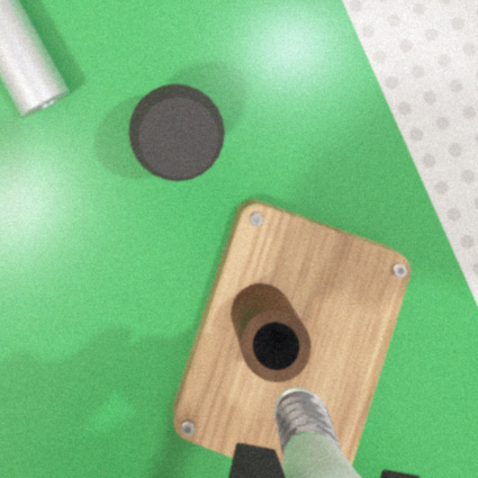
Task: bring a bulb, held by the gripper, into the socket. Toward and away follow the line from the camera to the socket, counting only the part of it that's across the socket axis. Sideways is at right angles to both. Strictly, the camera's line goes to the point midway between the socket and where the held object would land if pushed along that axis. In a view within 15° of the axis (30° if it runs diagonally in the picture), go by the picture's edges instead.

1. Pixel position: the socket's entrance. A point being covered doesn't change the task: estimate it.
[275, 346]
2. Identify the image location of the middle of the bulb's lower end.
[300, 412]
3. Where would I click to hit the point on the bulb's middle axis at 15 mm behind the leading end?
[316, 470]
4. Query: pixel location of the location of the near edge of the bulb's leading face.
[289, 387]
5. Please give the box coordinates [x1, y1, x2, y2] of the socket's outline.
[252, 321, 299, 370]
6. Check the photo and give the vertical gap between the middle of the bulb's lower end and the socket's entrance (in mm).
25.3 mm
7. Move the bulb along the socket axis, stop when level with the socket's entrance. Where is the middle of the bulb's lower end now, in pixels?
[271, 346]
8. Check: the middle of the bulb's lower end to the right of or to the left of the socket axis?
left
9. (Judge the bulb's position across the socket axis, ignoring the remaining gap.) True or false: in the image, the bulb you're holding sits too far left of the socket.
True
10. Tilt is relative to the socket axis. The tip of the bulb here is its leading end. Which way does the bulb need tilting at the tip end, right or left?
Left
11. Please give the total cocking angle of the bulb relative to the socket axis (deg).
8°
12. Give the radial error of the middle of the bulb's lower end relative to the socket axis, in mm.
1.4 mm
